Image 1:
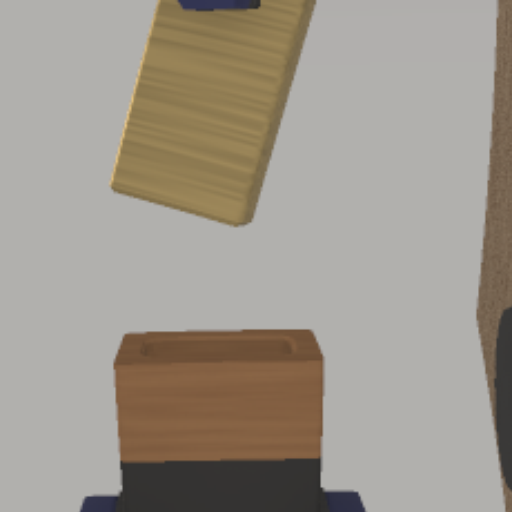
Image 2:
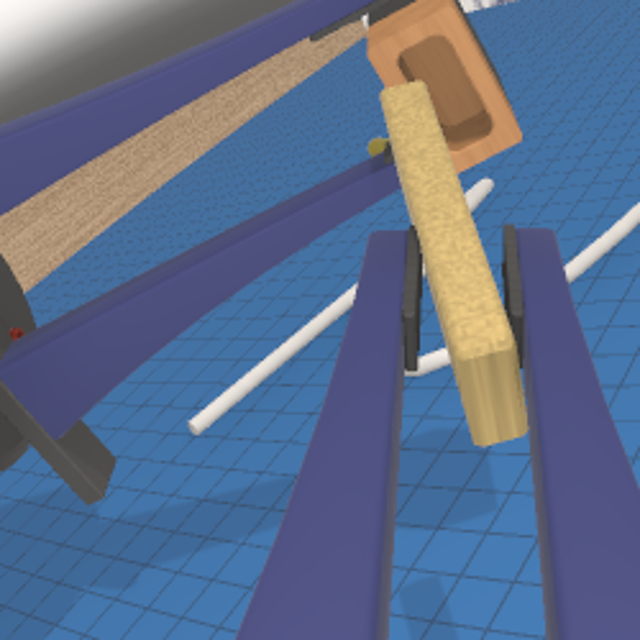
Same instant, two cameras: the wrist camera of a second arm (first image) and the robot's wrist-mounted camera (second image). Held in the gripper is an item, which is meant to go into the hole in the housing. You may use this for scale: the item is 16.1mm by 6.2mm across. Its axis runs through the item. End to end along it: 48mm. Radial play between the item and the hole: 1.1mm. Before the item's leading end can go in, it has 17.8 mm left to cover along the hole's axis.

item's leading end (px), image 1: [179, 207]
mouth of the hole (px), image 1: [218, 345]
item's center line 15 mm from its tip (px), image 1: [213, 81]
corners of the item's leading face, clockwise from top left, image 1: [112, 191], [128, 190], [246, 225], [235, 227]
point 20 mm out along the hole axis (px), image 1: [215, 184]
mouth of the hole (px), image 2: [446, 95]
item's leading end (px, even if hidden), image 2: [411, 130]
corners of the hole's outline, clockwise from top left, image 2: [393, 58], [442, 32], [497, 132], [449, 156]
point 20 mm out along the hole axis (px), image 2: [457, 144]
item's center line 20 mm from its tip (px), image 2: [440, 225]
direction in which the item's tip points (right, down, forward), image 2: [-0.20, -0.67, 0.71]
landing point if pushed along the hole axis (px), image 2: [406, 88]
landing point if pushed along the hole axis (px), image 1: [184, 356]
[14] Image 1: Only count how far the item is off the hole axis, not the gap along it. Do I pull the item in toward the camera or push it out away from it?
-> Push it out away from the camera, 5 mm.
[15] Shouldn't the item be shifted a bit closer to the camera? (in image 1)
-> No
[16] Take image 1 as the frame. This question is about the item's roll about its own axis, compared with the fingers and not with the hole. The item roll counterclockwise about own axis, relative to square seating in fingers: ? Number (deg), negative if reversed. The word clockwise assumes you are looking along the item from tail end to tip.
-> 7
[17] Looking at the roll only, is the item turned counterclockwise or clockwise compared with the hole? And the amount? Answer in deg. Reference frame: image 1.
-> 17 deg clockwise
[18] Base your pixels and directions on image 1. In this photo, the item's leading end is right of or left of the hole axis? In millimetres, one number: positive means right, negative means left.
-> -4
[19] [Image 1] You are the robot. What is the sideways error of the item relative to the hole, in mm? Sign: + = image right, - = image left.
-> -4 mm
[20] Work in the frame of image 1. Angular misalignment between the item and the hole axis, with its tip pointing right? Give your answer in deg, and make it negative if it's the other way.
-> -16
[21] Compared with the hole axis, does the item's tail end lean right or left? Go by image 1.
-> right
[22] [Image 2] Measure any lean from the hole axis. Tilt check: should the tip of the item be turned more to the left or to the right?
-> right
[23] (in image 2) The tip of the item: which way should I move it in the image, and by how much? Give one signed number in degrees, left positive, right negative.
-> -6°
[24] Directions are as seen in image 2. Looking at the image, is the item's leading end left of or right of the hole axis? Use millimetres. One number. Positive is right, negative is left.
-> -6
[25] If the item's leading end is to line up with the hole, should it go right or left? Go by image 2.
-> right
